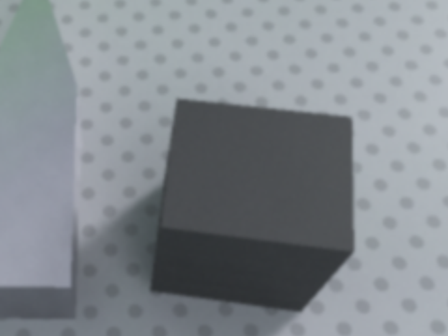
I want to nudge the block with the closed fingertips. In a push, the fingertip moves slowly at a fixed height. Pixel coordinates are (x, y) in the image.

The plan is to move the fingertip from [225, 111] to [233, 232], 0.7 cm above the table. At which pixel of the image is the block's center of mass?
[242, 211]

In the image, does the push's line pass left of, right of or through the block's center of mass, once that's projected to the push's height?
Through it

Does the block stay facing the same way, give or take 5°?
Yes
